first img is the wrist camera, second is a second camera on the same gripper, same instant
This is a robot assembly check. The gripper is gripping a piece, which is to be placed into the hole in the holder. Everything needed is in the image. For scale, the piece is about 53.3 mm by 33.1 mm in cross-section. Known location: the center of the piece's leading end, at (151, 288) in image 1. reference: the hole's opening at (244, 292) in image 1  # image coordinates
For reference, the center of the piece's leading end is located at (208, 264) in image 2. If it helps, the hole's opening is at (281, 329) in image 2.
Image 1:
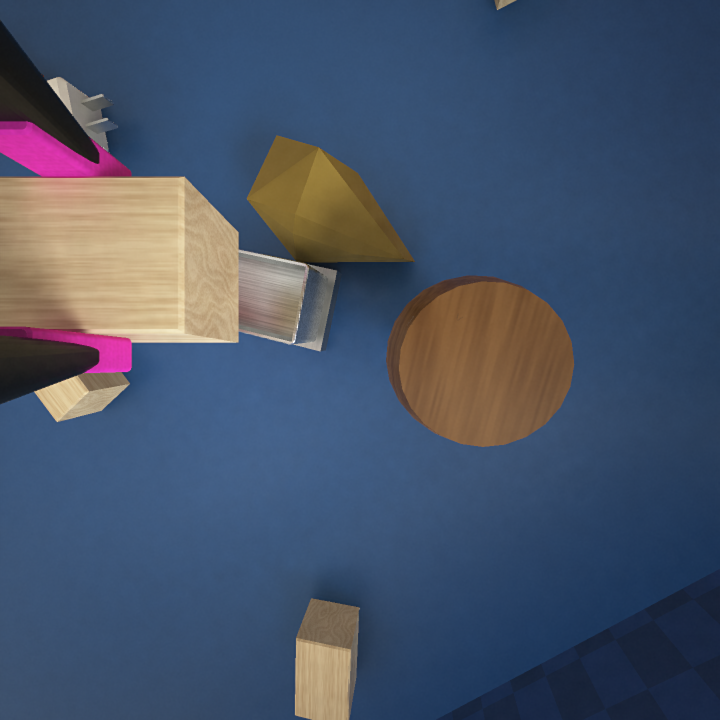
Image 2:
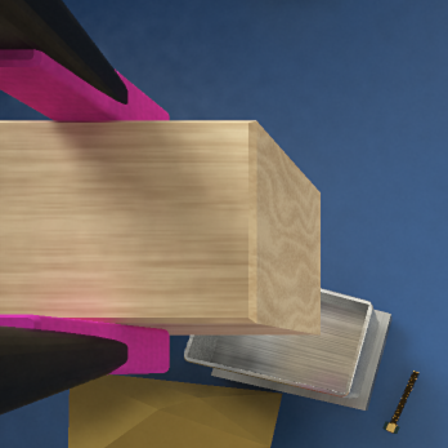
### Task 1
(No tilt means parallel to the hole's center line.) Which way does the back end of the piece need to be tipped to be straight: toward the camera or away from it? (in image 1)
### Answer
The back end needs to be tipped away from the camera.

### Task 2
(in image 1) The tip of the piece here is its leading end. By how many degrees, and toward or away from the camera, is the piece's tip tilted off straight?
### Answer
8 degrees, away from the camera.

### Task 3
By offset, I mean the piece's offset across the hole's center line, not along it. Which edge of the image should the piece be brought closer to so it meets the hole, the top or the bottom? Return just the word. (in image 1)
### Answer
top

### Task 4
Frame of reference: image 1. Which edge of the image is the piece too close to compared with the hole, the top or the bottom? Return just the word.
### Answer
bottom

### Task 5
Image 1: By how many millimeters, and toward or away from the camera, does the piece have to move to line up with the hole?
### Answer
1.5 mm away from the camera.

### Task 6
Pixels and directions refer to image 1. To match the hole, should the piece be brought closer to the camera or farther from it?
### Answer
Farther

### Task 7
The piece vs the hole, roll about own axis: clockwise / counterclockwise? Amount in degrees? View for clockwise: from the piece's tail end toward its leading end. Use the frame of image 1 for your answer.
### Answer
Counterclockwise, 14°

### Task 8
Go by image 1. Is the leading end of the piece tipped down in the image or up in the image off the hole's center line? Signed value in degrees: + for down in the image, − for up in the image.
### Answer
8

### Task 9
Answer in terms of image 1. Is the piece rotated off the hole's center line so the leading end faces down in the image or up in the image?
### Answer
Down

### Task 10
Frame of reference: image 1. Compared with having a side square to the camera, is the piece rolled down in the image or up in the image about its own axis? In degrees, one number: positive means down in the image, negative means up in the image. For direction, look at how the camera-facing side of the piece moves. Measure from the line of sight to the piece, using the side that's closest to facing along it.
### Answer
-20
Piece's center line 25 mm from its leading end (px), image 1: (66, 258)
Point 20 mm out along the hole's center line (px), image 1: (216, 285)
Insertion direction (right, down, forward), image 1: [0.16, -0.11, 0.98]
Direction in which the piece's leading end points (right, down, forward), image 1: [0.00, 0.00, 1.00]
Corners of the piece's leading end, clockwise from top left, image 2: (98, 197), (318, 197), (318, 331), (98, 331)
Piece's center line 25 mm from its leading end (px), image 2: (104, 226)
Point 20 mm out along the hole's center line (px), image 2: (260, 316)
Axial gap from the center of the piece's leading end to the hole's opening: 50.6 mm
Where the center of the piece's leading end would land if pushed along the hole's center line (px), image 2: (281, 315)
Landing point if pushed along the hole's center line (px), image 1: (245, 303)

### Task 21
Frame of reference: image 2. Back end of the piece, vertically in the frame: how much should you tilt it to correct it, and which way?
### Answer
6°, up

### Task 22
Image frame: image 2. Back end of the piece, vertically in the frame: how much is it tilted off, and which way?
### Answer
6°, down
